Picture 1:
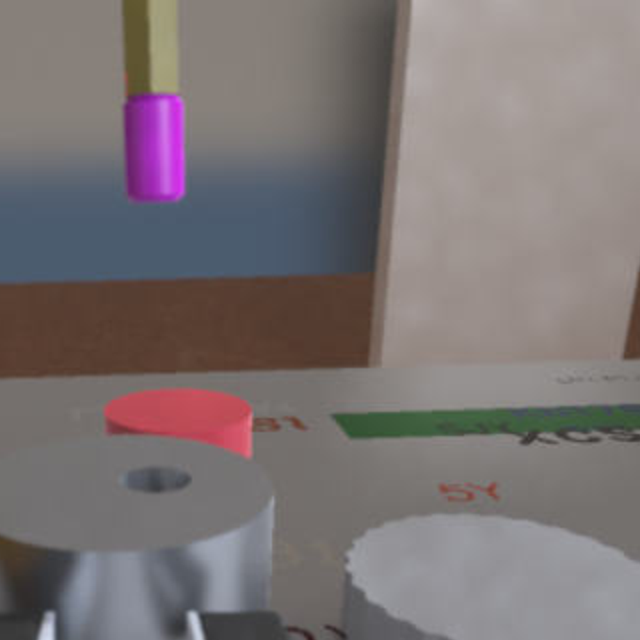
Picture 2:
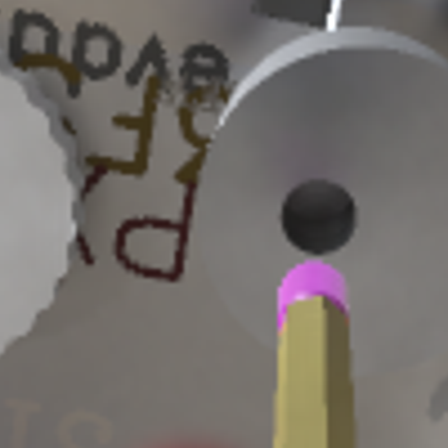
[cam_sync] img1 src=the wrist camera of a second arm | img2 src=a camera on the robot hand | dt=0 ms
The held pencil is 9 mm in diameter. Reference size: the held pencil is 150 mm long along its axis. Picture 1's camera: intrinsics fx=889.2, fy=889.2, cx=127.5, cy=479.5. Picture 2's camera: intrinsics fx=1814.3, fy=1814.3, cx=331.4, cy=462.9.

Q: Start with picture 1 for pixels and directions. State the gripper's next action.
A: Tilt the held pencil's back end 5 deg to the near side, pivoting on its leading end. Move the held pencil 3 mm to the near side. Then guide it straight in.
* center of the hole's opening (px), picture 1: (156, 479)
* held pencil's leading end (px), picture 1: (155, 201)
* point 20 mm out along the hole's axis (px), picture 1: (155, 363)
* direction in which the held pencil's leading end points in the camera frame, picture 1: [0.04, 0.96, 0.29]
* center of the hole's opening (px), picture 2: (318, 217)
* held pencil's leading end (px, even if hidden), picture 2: (313, 292)
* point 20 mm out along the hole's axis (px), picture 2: (319, 240)
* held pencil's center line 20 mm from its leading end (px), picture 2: (314, 340)
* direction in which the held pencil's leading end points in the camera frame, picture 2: [-0.01, -0.38, 0.93]
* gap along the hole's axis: 45 mm
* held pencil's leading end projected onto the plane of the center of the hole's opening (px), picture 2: (313, 233)
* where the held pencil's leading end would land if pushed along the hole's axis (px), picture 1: (157, 473)
